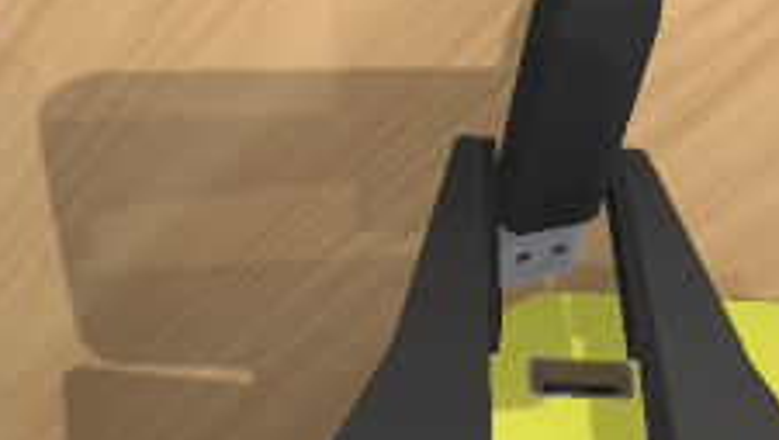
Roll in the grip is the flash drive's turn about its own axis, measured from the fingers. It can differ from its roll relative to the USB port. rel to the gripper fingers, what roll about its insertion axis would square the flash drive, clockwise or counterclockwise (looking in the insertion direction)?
clockwise

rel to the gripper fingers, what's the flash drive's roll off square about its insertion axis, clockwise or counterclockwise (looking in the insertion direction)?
counterclockwise

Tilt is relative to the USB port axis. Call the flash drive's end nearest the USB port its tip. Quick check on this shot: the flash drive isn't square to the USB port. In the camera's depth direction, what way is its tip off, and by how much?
Away from the camera, 4.0°

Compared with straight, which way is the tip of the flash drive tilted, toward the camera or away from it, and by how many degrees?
Away from the camera, 4.0°

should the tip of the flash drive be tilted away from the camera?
no

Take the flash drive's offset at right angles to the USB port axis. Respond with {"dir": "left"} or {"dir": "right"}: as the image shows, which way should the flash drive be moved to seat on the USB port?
{"dir": "right"}

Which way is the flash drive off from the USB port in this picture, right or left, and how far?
Left, 10.4 mm

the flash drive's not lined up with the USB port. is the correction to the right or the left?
to the right

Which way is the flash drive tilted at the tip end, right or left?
Left

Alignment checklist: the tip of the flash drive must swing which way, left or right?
right

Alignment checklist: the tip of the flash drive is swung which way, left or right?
left

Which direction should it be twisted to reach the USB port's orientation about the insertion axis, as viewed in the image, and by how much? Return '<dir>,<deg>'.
clockwise,21.4

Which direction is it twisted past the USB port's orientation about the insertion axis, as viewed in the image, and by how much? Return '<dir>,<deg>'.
counterclockwise,21.4

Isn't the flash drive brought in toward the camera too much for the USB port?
No

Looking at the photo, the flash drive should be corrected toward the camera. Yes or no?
Yes

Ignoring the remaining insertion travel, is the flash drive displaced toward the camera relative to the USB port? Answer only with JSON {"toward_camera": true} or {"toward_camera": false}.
{"toward_camera": false}
